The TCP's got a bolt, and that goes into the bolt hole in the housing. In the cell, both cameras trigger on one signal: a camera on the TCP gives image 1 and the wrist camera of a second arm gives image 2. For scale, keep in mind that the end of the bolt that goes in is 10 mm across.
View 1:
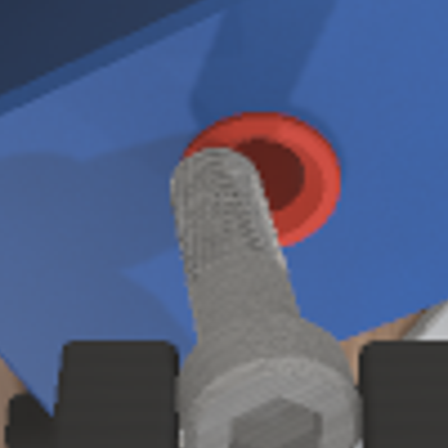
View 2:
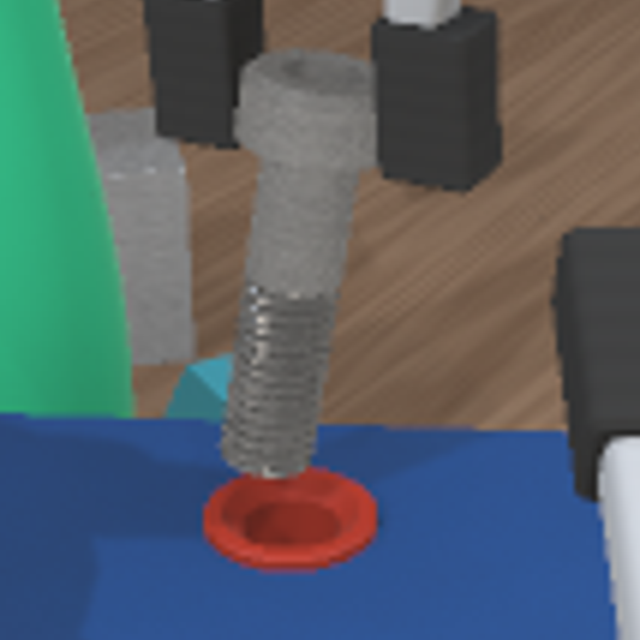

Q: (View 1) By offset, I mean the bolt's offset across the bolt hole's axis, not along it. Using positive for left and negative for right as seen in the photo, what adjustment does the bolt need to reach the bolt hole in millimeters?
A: -4.8 mm
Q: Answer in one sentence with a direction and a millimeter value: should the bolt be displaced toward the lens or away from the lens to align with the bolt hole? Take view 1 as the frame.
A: It should be displaced 3.1 mm away from the lens.
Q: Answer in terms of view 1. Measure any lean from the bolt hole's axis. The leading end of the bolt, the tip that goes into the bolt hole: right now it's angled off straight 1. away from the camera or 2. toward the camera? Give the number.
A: 1
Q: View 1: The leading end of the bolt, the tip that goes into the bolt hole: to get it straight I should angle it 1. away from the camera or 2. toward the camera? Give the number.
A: 2
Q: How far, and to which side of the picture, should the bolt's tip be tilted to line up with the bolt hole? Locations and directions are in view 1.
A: 7° to the right
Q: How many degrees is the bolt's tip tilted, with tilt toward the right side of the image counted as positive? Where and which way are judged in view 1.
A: -7°
